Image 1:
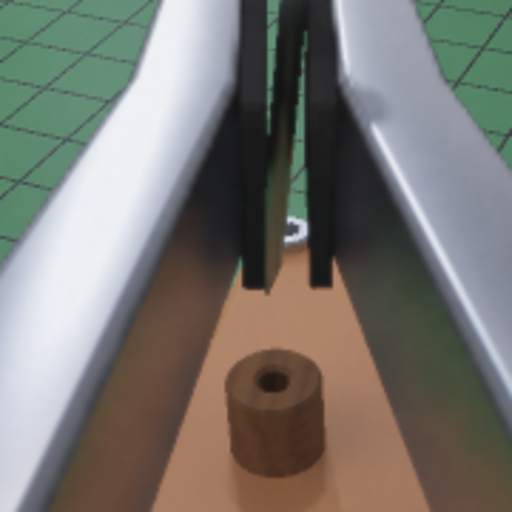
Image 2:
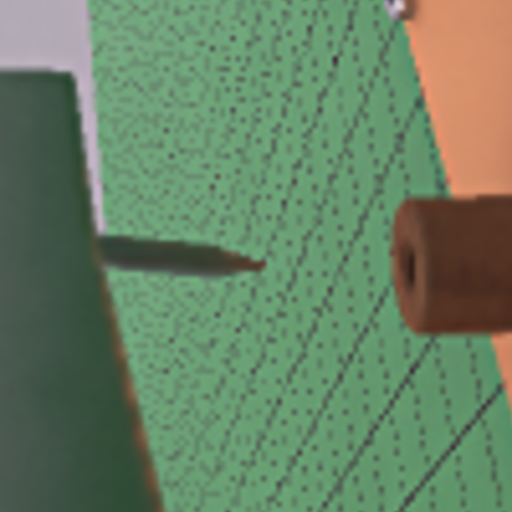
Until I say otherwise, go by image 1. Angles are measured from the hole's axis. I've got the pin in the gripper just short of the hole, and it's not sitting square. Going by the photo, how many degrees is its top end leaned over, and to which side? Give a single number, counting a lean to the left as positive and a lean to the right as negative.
-8°
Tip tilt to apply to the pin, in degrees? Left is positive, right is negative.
-8°
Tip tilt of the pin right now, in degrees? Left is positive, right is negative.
+8°
